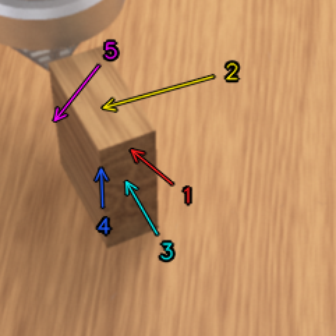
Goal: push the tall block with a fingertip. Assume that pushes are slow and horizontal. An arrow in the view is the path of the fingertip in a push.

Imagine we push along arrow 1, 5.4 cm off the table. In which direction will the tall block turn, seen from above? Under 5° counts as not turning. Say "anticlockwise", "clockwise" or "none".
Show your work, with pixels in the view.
The push goes from [172, 183] to [131, 150].
In the view, it goes mostly left.
The center of mass is at [104, 147]. Projected to the push's height, it's at [103, 127].
The push's line passes through the center of mass.
Pushing left, through the center of mass, slides it with almost no turn.
Answer: none
